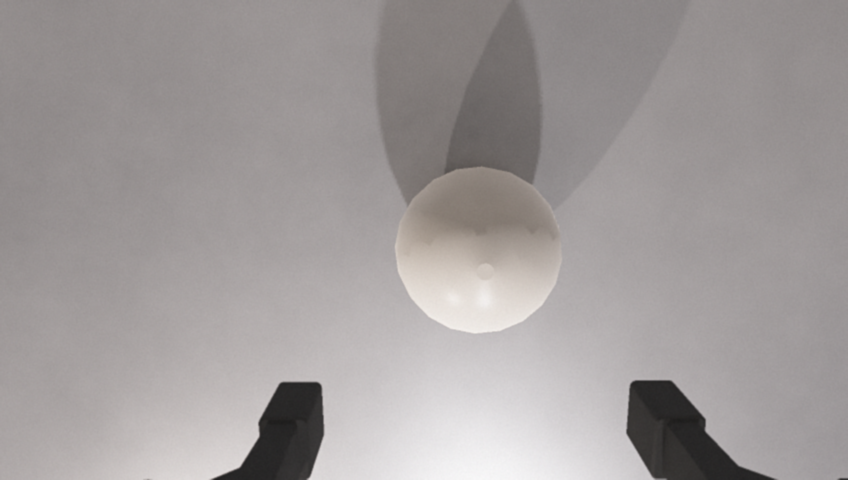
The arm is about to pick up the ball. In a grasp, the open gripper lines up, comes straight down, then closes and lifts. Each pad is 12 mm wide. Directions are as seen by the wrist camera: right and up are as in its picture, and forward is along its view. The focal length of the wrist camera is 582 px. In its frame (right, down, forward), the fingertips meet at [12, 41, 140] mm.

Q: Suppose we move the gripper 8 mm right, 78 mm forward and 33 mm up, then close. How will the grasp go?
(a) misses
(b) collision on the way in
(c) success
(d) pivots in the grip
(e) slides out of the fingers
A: e

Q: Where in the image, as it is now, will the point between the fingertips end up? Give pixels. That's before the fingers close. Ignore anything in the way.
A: [478, 260]

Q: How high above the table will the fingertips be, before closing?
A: 59 mm
